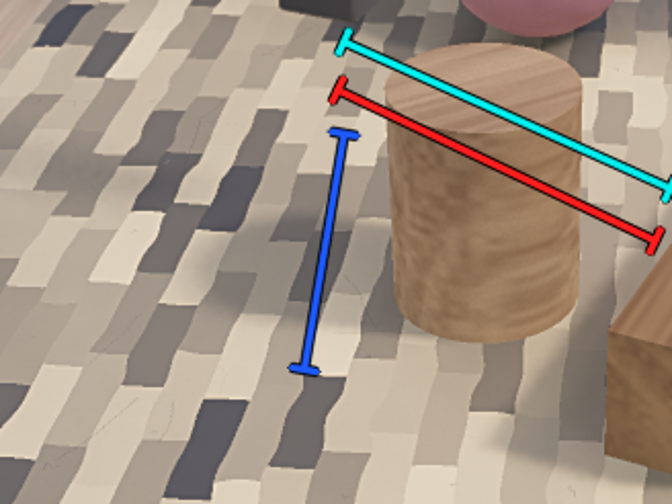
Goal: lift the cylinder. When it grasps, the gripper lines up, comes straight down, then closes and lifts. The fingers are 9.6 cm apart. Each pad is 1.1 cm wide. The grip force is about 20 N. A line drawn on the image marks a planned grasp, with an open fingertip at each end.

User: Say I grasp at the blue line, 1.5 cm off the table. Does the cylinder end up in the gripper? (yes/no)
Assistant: no
